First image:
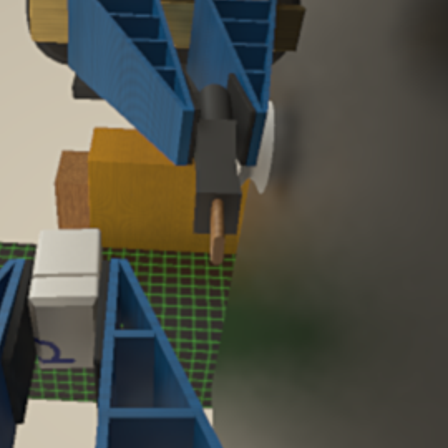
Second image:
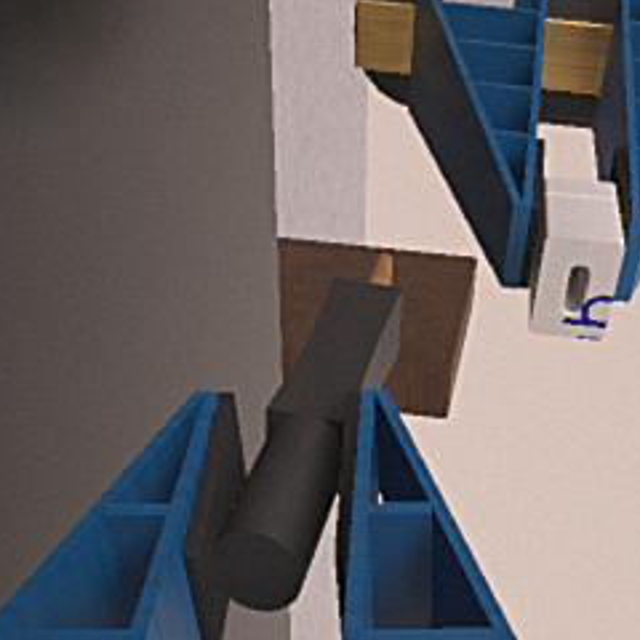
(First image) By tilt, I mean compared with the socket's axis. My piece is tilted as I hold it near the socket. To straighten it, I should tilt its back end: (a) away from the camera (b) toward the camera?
a
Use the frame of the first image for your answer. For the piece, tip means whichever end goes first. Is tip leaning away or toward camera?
away
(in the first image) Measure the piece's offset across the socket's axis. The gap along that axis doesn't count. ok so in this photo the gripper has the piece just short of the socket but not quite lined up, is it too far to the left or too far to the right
too far to the right
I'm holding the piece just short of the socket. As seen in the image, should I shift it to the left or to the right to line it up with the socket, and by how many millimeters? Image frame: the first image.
To the left, 33.4 mm
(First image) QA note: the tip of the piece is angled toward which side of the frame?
Left
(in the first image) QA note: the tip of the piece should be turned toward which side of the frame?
Right
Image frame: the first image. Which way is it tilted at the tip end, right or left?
left
